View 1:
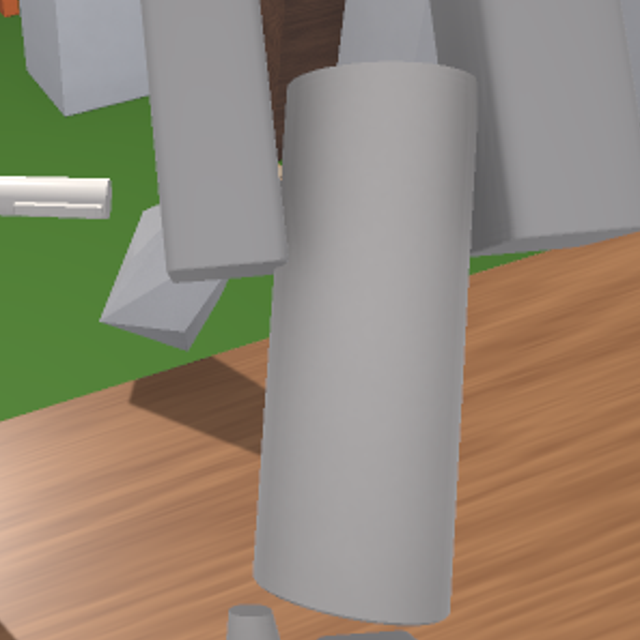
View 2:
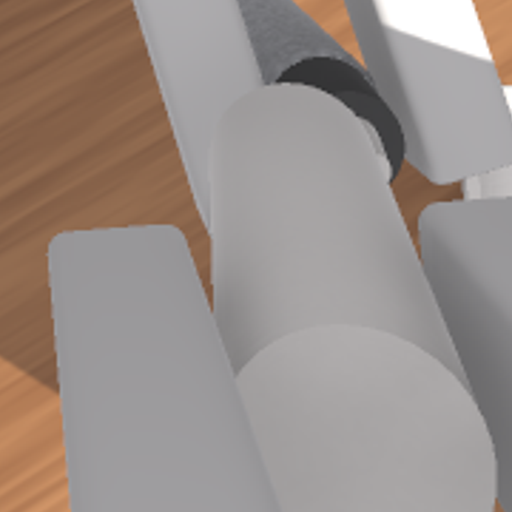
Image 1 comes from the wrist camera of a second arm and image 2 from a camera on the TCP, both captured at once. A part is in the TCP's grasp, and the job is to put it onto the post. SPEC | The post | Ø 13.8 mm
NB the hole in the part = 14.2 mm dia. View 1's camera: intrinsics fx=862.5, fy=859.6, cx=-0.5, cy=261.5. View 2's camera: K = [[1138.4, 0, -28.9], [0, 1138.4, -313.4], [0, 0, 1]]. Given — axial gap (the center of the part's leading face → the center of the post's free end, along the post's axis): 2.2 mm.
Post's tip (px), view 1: [250, 610]
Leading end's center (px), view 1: [347, 593]
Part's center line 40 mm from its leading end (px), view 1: [373, 176]
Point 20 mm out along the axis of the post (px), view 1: [229, 407]
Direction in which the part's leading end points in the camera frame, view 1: [-0.09, 0.99, -0.07]
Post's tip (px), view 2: [371, 171]
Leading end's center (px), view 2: [291, 163]
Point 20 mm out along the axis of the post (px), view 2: [444, 258]
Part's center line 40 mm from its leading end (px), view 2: [337, 381]
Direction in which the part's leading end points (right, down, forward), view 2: [0.19, 0.02, 0.98]
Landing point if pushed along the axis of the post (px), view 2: [286, 155]
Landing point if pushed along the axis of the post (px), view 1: [350, 617]
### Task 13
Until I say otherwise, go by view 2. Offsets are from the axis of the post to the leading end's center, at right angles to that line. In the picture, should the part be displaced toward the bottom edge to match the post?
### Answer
Yes
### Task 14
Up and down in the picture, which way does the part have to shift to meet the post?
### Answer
Down
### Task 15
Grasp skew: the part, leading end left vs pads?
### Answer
No
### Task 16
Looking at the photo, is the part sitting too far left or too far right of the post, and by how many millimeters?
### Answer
Too far left, 9.1 mm
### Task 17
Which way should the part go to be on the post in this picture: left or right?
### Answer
right
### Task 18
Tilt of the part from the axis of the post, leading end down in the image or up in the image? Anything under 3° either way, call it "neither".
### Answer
neither
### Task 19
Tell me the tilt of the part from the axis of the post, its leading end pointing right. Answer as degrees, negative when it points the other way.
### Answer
+10
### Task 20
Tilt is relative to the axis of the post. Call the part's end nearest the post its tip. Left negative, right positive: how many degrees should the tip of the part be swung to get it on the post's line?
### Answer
-10°
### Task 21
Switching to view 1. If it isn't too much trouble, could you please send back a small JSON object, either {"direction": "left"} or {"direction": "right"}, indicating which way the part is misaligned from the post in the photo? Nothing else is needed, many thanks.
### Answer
{"direction": "right"}
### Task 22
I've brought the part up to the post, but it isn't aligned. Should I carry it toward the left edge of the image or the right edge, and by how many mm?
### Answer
The left edge, 9.1 mm
